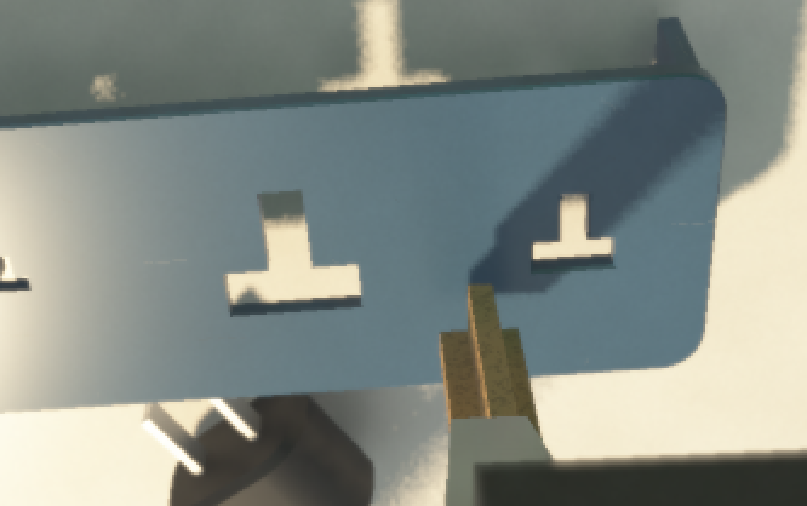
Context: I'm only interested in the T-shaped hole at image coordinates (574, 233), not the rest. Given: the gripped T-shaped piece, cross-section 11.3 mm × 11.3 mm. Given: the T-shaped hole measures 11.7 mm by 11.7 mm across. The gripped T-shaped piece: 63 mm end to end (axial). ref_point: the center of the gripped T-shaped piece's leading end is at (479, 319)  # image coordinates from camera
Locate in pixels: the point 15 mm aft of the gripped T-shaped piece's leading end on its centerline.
(489, 376)

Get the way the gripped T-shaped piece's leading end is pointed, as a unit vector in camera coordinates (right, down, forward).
[-0.03, -0.63, 0.78]

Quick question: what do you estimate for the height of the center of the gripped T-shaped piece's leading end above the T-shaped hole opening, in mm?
7.6

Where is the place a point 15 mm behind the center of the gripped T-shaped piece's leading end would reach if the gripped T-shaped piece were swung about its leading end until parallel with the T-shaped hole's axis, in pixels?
(486, 380)

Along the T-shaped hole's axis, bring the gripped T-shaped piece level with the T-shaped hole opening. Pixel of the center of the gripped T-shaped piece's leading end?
(476, 291)

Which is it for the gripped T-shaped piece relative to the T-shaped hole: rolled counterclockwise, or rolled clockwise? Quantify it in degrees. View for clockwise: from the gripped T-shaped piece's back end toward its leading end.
3 deg clockwise

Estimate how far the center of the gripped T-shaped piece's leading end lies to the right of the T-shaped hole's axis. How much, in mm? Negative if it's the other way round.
-15.4

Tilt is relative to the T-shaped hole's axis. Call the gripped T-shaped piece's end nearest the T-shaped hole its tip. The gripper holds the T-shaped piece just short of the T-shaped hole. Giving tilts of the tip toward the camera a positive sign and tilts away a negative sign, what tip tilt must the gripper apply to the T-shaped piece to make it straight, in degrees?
+2°

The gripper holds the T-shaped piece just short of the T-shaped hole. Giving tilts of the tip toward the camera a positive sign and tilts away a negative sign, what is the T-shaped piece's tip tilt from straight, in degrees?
-2°

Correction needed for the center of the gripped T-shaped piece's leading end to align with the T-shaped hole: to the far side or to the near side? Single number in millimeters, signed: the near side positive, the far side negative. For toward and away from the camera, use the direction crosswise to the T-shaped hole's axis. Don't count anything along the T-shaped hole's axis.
6.4

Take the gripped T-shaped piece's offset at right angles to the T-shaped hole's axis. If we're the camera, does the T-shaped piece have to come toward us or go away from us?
toward us
